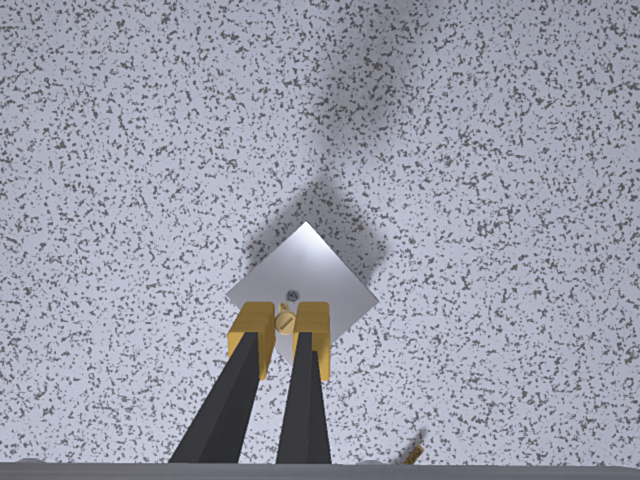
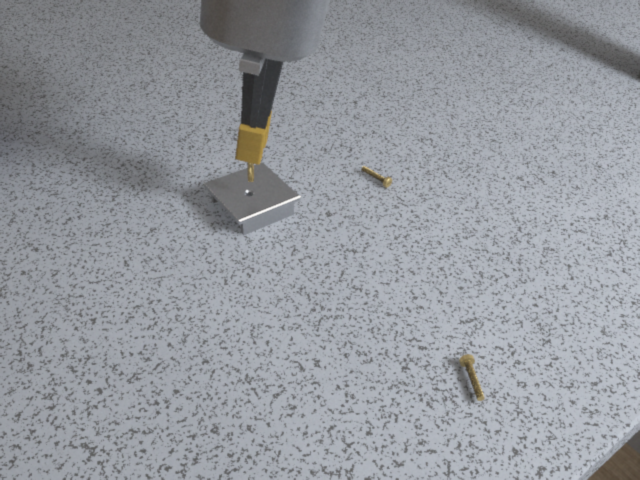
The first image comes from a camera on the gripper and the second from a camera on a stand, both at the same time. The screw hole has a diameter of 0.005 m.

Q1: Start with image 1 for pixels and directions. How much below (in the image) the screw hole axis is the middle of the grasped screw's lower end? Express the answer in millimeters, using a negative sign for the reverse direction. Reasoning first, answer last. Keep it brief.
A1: Leading end at (283, 307), screw hole at (292, 296)
Gap along the axis ≈ 11.8 mm
Pushed straight in, it lands at (286, 300)
Its miss has a component of 4.4 px down in the image
Scale that way ≈ 2.39 px/mm
Offset = 4.4 / 2.39 = 1.8 mm
Final answer: 1.8

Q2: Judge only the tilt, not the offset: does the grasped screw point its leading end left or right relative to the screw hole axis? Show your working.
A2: Leading end at (283, 307)
20 mm back along its center line: (285, 319)
If it were straight, that would be at (277, 321)
The difference has a component of 8.7 px right
At about 3.01 px/mm, that's 8.7 / 3.01 = 2.9 mm
Its rear end leans asin(2.9 / 20) = 8° that way, so its leading end points left
Final answer: left
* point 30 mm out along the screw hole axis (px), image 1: (285, 314)
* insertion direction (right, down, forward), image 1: [0.01, -0.06, 1.00]
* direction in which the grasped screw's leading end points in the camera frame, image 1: [-0.13, -0.04, 0.99]
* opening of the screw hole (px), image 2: (249, 193)
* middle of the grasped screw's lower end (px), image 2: (250, 180)
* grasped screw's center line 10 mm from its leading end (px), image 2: (250, 166)
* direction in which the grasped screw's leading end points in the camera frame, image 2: [-0.05, 0.83, 0.55]
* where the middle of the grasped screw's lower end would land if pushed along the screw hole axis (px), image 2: (251, 195)
